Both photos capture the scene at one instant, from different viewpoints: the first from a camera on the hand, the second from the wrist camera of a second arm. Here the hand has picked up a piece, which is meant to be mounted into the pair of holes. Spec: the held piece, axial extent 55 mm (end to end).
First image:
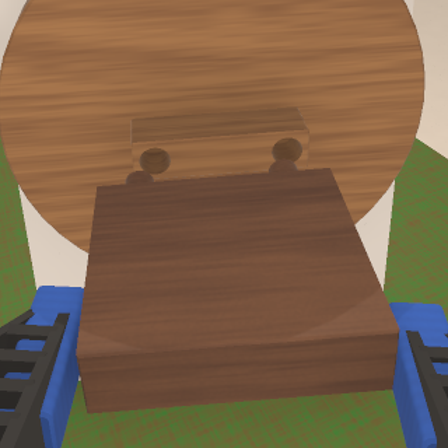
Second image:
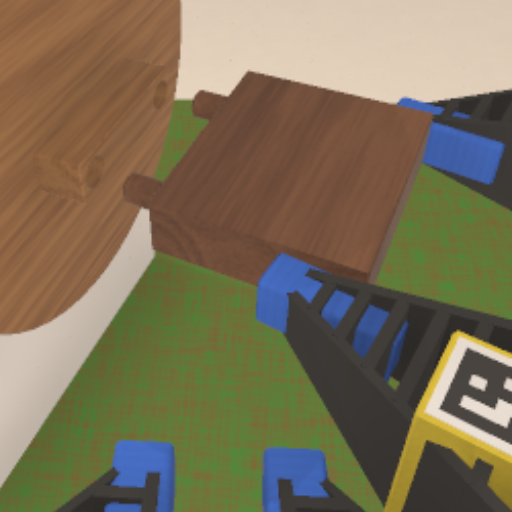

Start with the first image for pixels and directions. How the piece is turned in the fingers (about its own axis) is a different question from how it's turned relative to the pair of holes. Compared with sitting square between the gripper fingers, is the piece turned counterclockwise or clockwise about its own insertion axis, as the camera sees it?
Counterclockwise

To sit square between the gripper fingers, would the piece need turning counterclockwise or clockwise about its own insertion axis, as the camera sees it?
Clockwise

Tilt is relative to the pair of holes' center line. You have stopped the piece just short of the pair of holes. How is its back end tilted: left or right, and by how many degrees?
Left, 2°

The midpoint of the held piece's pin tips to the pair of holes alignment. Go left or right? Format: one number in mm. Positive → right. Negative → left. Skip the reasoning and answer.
+3.5

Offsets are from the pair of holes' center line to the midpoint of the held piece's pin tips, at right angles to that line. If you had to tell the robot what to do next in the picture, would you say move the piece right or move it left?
I'd say move it right.

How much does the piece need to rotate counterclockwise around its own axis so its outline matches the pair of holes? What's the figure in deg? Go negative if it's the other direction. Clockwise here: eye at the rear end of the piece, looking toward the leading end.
-1

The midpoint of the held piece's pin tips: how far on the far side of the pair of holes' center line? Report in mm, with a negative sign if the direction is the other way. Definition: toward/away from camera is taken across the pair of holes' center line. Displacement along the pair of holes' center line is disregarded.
-3.1

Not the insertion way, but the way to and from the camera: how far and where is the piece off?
3.1 mm too close to the camera
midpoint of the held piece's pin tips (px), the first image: (211, 175)
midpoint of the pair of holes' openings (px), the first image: (221, 156)
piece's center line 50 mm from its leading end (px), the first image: (235, 349)
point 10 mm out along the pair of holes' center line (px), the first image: (226, 178)
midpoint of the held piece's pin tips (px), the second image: (165, 142)
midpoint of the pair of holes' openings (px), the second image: (130, 130)
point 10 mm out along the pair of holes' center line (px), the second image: (166, 139)
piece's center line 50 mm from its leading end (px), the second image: (377, 202)
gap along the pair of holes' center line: 11.7 mm
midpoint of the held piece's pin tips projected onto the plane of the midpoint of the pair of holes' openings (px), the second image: (121, 131)
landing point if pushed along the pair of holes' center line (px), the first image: (205, 149)
